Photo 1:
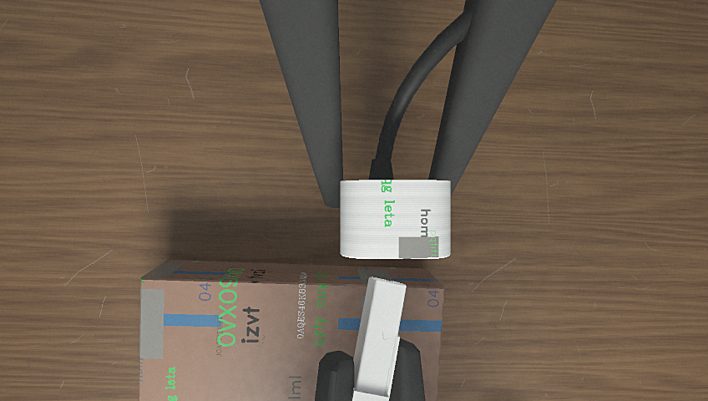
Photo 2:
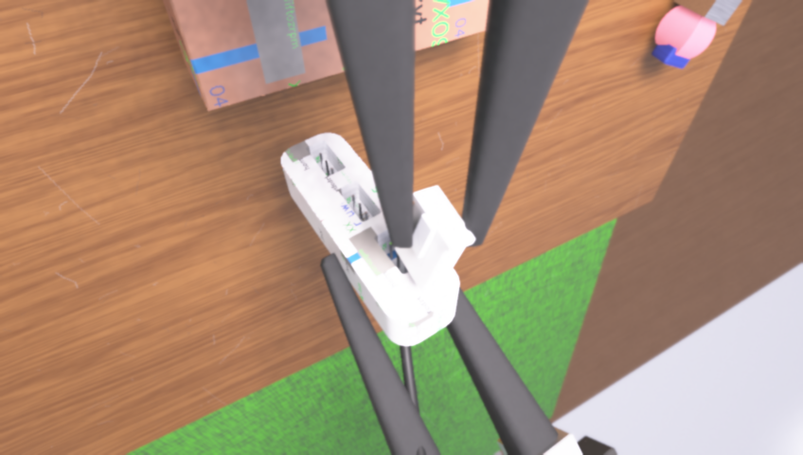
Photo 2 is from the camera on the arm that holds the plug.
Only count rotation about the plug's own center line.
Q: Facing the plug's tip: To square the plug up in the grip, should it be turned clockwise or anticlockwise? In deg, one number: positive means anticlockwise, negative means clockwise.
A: 29
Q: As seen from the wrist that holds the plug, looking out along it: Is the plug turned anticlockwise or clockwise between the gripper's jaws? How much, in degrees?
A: anticlockwise, 29°
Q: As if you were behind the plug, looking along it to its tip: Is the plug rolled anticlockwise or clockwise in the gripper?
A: anticlockwise
